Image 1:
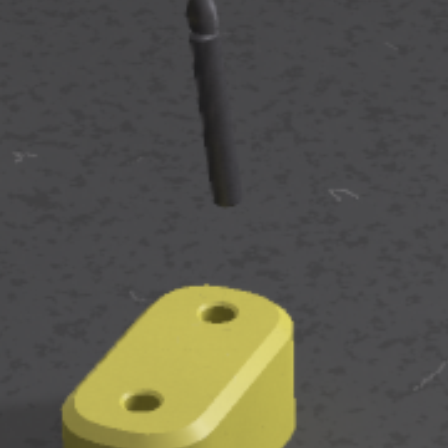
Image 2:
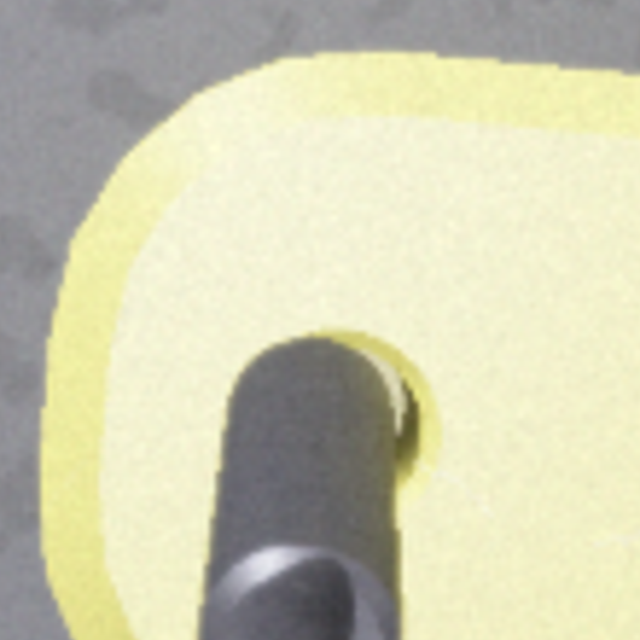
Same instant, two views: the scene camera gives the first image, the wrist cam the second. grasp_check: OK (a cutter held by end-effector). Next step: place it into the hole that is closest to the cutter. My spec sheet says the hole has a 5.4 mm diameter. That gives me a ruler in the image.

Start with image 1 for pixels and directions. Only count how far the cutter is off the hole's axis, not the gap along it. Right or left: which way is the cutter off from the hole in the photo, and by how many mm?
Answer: Right, 2.1 mm
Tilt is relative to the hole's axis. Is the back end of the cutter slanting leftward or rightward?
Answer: It slants leftward.
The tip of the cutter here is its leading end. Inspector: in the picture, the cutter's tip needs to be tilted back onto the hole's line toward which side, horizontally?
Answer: Left
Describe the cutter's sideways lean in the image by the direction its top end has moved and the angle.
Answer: Left, 6°
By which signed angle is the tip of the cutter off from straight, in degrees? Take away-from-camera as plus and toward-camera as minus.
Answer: -4°
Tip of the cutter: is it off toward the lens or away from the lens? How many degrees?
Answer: Toward the lens, 4°
